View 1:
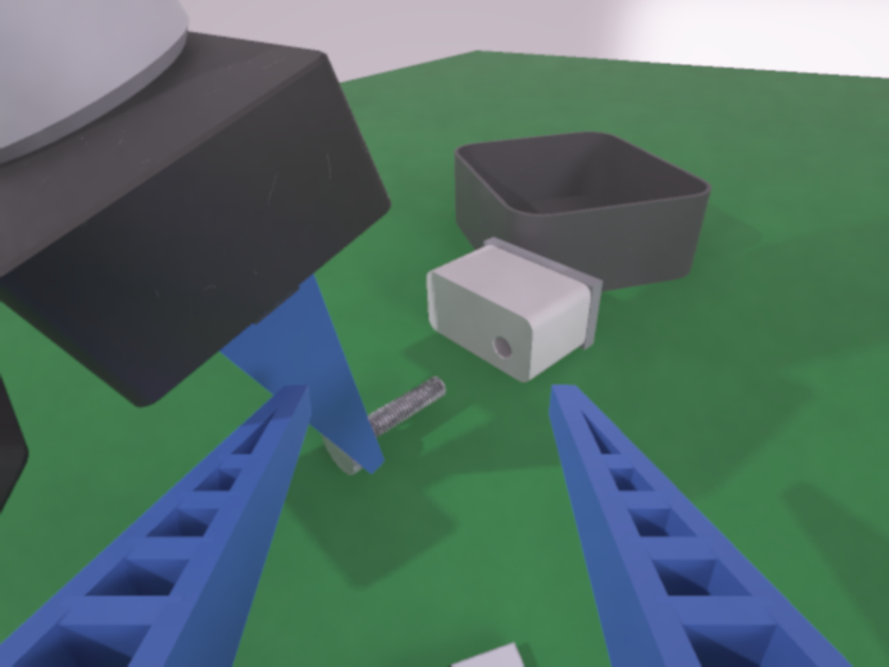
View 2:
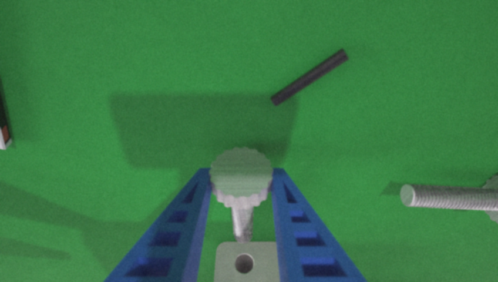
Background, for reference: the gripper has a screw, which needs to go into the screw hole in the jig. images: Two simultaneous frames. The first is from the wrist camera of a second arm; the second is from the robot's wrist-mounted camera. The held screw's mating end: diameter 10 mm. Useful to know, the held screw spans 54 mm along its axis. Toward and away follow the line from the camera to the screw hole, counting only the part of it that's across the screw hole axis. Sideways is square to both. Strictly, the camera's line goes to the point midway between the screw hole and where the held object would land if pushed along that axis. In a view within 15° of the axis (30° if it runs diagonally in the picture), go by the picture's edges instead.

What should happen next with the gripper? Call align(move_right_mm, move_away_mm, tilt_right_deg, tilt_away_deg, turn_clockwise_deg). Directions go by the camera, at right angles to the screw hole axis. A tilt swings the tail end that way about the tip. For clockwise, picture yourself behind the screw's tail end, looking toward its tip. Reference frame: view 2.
align(0.1, 0.4, 0, 0, 0)
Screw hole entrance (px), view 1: (502,347)
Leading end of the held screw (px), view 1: (438,385)
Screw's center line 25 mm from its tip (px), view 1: (394,412)
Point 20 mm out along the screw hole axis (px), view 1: (473,365)
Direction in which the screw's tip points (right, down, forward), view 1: [0.74, -0.40, 0.54]
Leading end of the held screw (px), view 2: (243,234)
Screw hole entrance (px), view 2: (244,263)
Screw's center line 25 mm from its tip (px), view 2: (242,209)
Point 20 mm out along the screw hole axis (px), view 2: (243,250)
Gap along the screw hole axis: 4.15 cm
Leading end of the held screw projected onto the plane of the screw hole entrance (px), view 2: (244,264)
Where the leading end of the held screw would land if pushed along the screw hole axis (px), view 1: (502,347)

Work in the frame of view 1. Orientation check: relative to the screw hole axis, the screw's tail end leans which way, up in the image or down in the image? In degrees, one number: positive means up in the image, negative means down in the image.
-0.1

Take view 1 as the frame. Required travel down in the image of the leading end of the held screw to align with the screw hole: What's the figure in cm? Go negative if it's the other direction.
0.03
